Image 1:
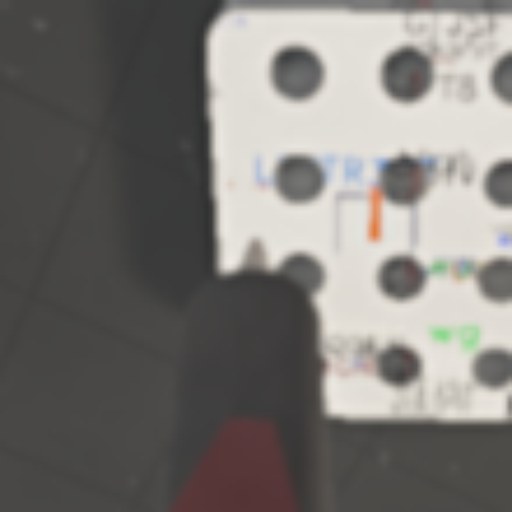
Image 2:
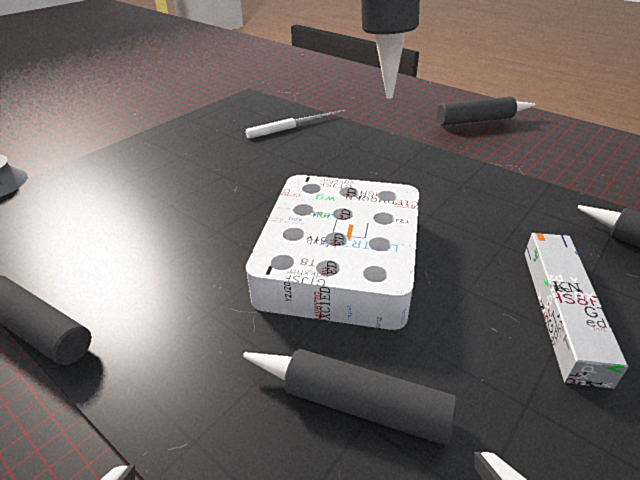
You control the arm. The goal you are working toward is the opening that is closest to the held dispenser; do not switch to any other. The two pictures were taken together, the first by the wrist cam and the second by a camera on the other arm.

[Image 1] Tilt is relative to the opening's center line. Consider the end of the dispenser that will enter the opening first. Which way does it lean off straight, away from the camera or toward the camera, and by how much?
Toward the camera, 3°
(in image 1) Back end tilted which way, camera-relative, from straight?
Away from the camera.
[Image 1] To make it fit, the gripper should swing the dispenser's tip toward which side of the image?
Right
